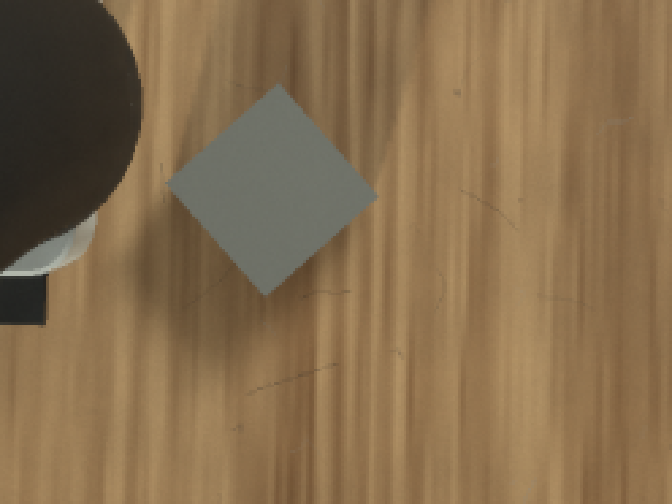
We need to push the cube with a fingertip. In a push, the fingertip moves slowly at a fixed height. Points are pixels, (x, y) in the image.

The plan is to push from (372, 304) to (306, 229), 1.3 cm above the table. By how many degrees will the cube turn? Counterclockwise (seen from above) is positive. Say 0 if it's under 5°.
0
